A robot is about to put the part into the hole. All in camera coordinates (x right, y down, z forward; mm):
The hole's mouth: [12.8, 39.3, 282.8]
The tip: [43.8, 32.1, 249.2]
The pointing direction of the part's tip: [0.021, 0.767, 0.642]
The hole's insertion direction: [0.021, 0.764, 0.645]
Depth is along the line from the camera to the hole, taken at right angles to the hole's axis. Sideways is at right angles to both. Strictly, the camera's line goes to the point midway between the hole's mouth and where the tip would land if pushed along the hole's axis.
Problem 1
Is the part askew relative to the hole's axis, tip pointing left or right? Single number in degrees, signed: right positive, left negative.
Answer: 0
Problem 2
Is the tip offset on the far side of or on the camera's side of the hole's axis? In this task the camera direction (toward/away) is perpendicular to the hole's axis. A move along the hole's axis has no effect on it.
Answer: camera's side
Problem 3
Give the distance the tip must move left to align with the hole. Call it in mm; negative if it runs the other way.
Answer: 34.1
